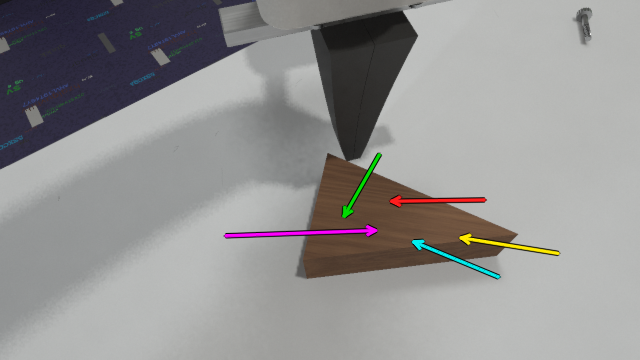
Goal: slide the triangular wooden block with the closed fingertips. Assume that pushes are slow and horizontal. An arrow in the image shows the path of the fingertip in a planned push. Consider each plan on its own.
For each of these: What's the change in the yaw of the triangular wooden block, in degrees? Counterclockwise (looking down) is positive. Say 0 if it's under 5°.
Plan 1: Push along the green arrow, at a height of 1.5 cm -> 38
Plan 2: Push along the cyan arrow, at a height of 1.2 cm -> 17
